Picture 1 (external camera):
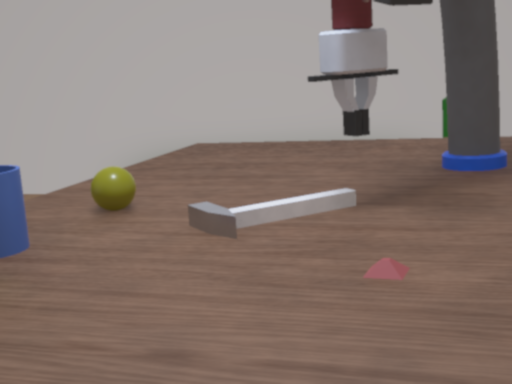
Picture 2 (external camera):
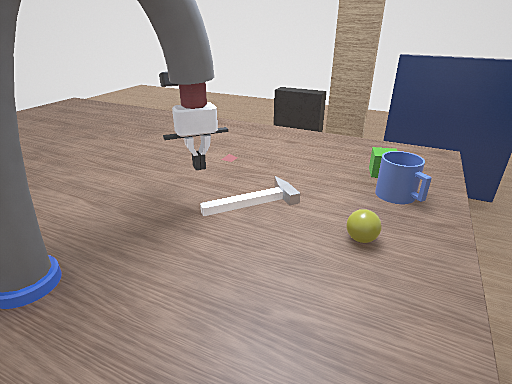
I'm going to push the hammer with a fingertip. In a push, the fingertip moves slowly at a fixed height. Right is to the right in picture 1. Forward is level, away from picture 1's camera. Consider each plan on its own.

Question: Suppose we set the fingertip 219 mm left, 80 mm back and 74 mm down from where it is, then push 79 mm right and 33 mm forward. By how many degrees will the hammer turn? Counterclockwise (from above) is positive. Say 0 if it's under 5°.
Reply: 0

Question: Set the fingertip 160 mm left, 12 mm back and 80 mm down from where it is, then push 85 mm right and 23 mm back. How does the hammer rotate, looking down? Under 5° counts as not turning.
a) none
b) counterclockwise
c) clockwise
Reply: c

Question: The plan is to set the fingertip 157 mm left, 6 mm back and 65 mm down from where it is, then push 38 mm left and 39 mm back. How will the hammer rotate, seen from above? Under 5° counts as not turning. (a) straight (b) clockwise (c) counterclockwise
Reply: c
